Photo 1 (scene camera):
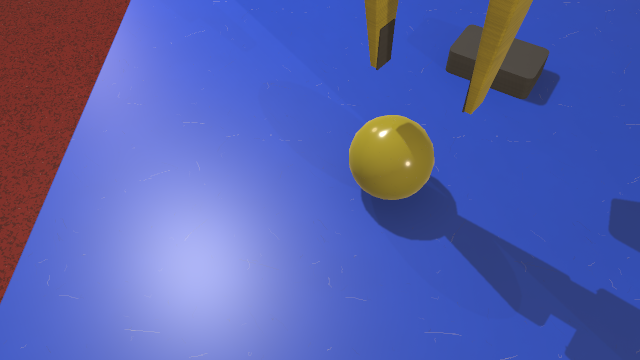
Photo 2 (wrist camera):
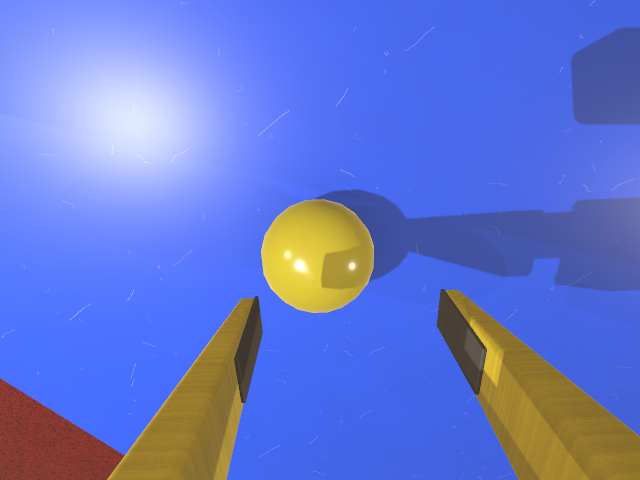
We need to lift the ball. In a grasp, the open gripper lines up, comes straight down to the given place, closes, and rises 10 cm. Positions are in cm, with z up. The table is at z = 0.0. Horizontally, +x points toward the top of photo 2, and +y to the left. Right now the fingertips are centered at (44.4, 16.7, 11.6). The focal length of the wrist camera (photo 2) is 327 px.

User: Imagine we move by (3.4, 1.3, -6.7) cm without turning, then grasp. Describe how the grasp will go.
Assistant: The fingers miss it, and close on air.

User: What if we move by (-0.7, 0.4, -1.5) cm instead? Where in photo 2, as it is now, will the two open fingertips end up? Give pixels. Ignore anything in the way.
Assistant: (257, 308) and (415, 301)

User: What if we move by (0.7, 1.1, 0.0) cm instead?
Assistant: (231, 300) and (412, 293)

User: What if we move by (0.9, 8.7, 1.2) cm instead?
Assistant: (15, 314) and (214, 306)

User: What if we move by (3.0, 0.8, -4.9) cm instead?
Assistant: (257, 209) and (398, 203)
